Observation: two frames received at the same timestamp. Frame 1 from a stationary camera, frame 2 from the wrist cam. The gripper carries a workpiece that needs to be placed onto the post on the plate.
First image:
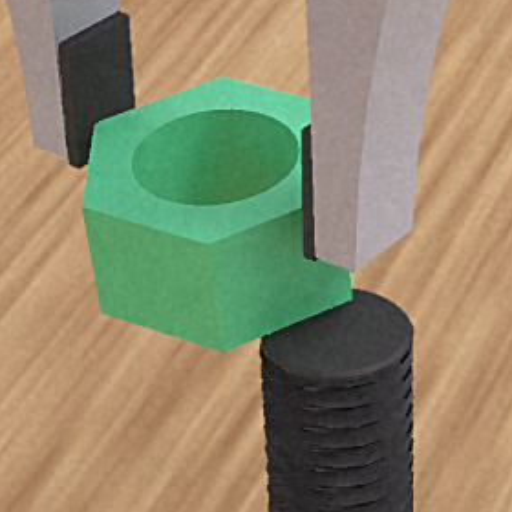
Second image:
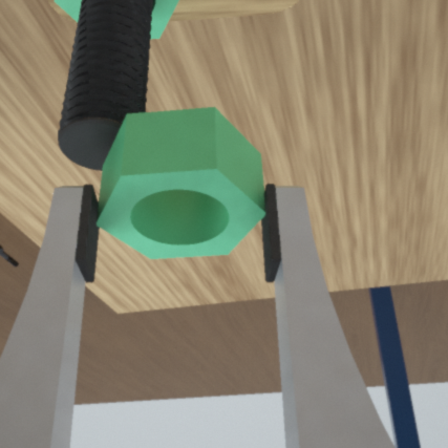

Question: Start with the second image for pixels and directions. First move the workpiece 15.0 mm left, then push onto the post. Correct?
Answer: Not yet. Tilt the workpiece's tail end 4° farther from the camera, pivoting on its leading end. Then make that move, and guide it straight on.
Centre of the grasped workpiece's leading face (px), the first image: x=229, y=264
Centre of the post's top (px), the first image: x=336, y=328
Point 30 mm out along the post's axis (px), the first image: x=328, y=62
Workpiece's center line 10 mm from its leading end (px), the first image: x=219, y=185
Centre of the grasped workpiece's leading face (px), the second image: x=181, y=158
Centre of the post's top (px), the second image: x=100, y=148
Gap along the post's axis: 1.2 mm
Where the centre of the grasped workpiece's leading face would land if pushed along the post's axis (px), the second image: x=181, y=153
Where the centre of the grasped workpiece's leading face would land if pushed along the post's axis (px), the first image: x=229, y=273
